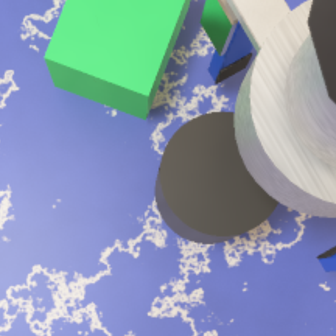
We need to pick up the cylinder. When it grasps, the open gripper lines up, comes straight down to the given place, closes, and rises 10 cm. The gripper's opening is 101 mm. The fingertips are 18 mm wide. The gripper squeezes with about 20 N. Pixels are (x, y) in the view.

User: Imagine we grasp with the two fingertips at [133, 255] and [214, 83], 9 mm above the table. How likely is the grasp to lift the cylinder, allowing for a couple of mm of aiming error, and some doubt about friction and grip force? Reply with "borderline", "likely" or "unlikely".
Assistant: borderline
